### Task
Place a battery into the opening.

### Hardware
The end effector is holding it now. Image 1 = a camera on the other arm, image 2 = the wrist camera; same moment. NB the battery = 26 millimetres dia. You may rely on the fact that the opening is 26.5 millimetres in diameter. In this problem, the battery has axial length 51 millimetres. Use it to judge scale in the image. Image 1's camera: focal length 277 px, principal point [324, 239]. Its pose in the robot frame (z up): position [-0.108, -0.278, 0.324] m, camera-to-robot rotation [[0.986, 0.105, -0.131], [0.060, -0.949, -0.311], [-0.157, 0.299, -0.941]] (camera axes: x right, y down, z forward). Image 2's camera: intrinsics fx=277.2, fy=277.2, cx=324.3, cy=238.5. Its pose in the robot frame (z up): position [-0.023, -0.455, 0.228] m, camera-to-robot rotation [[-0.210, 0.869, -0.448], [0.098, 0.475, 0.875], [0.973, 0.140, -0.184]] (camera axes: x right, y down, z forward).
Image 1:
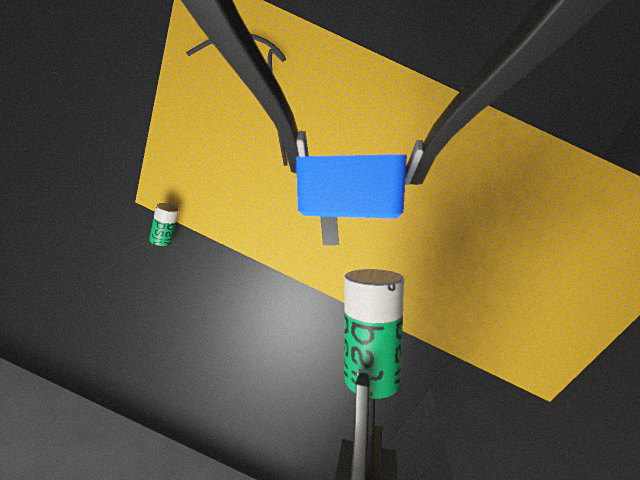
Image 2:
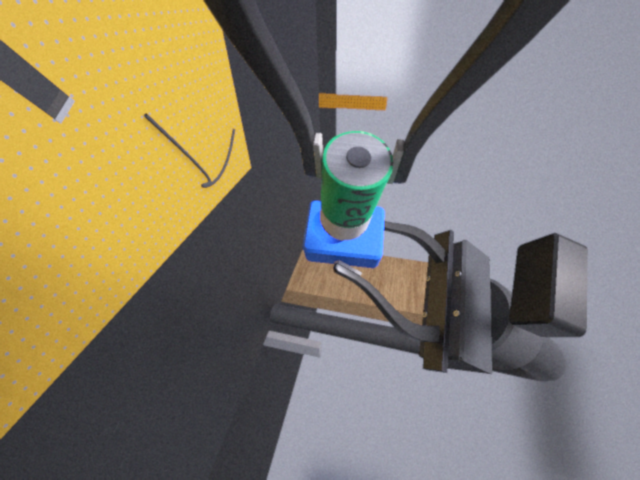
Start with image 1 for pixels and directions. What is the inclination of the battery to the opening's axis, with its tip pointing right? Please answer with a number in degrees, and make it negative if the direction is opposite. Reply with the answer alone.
-1
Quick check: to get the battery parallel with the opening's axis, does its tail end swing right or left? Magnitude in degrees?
Left, 1°
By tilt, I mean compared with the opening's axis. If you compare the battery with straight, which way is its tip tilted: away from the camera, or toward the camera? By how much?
Away from the camera, 5 degrees
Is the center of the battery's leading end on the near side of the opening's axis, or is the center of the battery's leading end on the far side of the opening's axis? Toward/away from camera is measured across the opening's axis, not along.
Near side
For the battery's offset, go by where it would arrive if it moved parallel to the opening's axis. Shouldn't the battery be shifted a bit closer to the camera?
No
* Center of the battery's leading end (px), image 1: [373, 275]
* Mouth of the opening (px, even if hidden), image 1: [356, 206]
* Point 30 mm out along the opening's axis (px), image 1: [354, 269]
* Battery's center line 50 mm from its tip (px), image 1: [371, 379]
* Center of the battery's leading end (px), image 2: [344, 218]
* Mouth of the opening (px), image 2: [332, 225]
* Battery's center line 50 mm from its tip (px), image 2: [358, 158]
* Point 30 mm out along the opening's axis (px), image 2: [331, 200]
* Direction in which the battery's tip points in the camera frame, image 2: [-0.04, 0.36, 0.93]
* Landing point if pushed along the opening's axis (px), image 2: [343, 239]
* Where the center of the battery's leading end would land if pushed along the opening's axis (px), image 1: [376, 209]
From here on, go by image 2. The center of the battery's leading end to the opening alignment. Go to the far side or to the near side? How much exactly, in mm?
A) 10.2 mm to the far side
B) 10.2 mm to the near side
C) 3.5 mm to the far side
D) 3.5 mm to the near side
A
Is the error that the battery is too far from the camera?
No
